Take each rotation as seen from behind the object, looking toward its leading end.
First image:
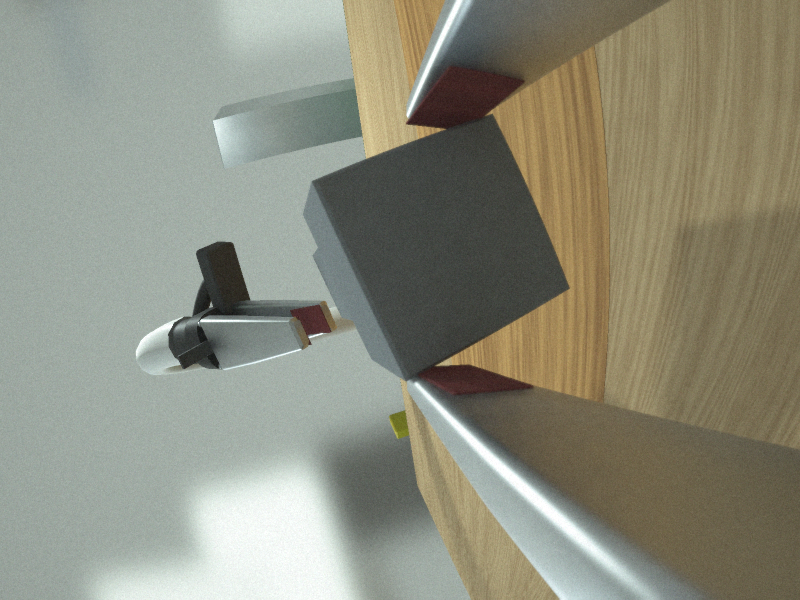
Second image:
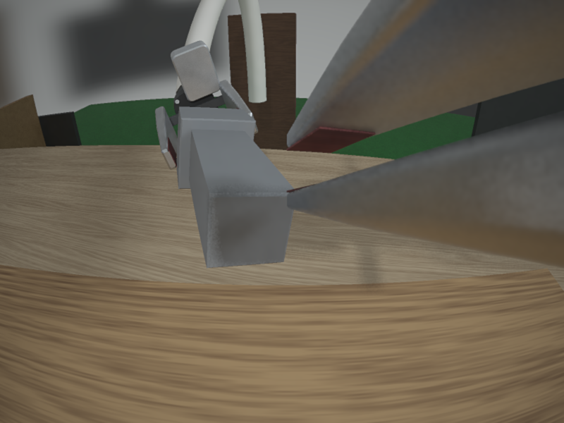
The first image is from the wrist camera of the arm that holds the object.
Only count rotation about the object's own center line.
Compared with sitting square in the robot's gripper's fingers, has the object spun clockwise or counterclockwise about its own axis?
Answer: counterclockwise
